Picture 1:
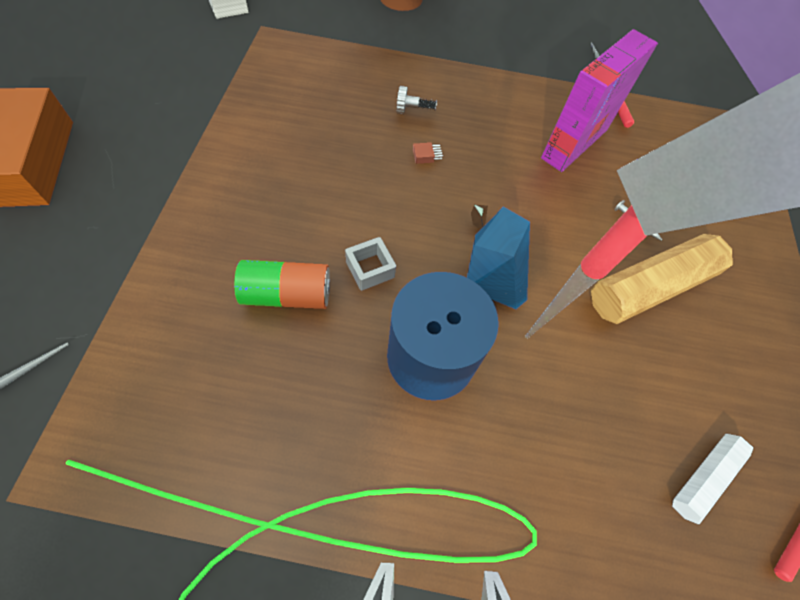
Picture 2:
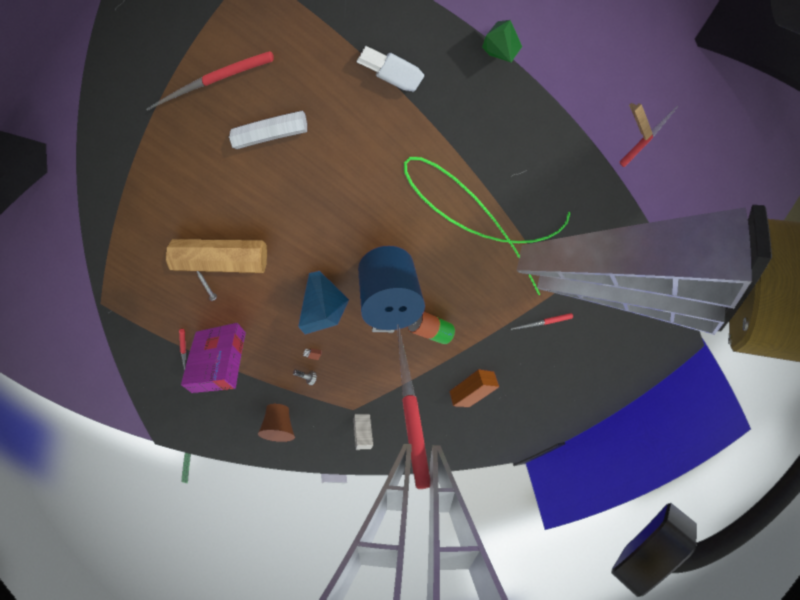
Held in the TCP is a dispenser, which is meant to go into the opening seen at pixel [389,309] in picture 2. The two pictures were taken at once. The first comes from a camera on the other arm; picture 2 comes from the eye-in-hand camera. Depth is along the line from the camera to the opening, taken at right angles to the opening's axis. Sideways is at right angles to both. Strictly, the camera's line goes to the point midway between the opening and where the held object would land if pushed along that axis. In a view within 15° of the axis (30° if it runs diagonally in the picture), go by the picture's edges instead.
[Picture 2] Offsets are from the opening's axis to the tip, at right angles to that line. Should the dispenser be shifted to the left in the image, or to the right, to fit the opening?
It should be shifted to the left.
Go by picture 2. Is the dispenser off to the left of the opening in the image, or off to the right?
It's off to the right.
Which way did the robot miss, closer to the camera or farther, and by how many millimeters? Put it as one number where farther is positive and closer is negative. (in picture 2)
-33.3 mm
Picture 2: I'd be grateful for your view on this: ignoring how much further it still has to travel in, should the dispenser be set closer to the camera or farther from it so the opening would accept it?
farther
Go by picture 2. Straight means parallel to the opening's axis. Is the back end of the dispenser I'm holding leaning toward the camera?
Yes.
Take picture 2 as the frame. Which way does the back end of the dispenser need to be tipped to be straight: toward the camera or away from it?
The back end needs to be tipped away from the camera.
